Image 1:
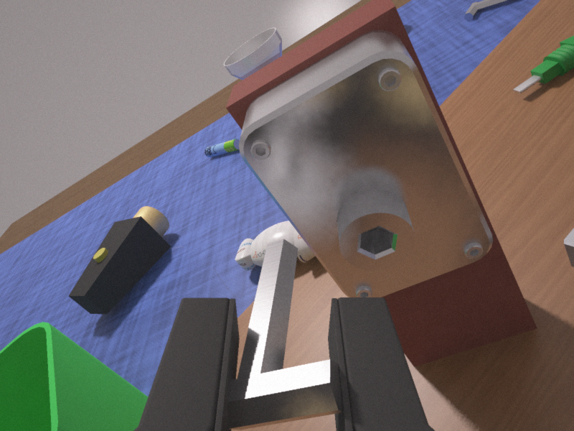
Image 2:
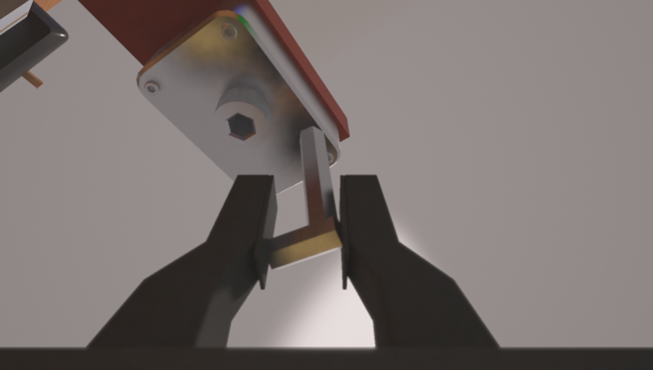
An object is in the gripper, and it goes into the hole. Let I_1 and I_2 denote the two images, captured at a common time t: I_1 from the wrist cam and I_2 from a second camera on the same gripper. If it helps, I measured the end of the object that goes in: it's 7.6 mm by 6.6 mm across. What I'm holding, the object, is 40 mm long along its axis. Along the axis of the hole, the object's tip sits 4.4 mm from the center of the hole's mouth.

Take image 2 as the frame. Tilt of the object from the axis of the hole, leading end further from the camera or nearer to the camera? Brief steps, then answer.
If it were straight, the object would be seen about 33° from end-on
It's seen about 37° from end-on
Its back end leans 37 - 33 = 4° further from the camera, so its leading end points nearer to the camera
Answer: nearer
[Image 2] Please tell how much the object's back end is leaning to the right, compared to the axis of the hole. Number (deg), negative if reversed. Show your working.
Leading end at x=311, y=135
30 mm back along its center line: x=321, y=214
If it were straight, that would be at x=312, y=208
The difference has a component of 10.0 px to the right
At about 4.33 px/mm, that's 10.0 / 4.33 = 2.3 mm
Its back end leans asin(2.3 / 30) = 4° that way, so its leading end points to the left
Answer: 4
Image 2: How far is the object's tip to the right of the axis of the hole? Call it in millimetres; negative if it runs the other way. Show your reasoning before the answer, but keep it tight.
Leading end at x=311, y=135, hole at x=240, y=127
Gap along the axis ≈ 4.4 mm
Pushed straight in, it lands at x=311, y=127
Its miss has a component of 70.3 px to the right
Scale that way ≈ 3.39 px/mm
Offset = 70.3 / 3.39 = 20.7 mm
Answer: 20.7
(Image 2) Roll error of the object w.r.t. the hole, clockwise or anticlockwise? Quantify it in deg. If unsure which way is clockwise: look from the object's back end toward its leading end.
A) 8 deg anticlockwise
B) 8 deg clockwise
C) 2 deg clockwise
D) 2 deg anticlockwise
B
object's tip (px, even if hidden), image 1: x=281, y=251
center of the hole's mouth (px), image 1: x=377, y=243
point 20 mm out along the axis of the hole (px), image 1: x=390, y=311
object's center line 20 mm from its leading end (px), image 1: x=270, y=319
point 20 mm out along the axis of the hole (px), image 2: x=229, y=168
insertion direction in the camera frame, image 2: [-0.04, -0.65, 0.76]
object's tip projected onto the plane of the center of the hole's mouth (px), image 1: x=282, y=238
